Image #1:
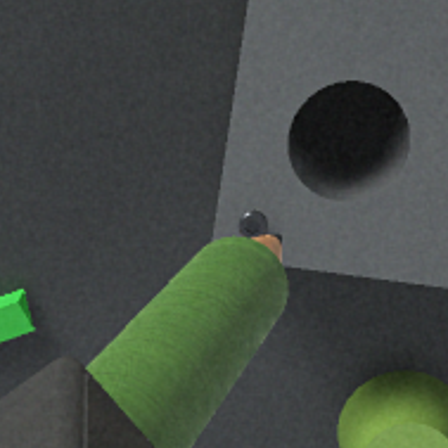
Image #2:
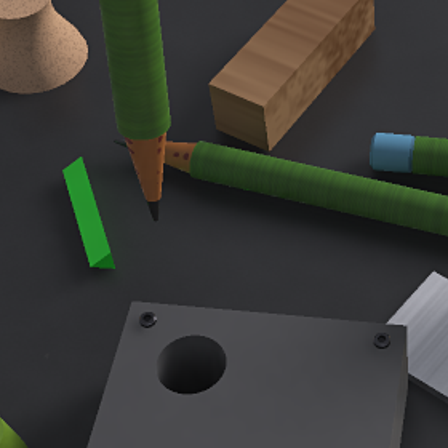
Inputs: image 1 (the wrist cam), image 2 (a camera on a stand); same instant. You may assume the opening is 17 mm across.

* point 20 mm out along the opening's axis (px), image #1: (353, 172)
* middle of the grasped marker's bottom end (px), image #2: (155, 219)
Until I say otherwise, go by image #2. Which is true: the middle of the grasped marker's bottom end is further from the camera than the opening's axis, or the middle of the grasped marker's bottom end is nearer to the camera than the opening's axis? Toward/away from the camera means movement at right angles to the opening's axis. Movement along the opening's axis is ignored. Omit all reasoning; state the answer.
further
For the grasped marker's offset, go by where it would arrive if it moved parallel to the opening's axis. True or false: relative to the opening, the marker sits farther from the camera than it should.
True
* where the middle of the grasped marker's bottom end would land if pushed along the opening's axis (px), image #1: (278, 163)
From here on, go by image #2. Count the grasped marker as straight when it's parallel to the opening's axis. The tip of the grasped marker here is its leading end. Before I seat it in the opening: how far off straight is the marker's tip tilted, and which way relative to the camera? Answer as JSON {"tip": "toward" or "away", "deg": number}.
{"tip": "toward", "deg": 8}
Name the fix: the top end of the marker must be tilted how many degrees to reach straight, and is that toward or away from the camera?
8 degrees toward the camera
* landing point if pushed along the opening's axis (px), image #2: (182, 331)
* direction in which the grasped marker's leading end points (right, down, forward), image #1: [0.30, -0.35, 0.89]
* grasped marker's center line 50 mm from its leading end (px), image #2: (132, 29)
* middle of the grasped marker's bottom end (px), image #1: (277, 237)
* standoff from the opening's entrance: 43.0 mm
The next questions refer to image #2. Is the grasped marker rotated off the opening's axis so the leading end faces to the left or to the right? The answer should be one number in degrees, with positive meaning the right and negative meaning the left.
-5
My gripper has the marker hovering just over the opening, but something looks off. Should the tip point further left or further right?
Further right.
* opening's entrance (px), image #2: (191, 364)
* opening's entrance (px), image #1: (348, 142)
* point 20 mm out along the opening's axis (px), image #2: (179, 315)
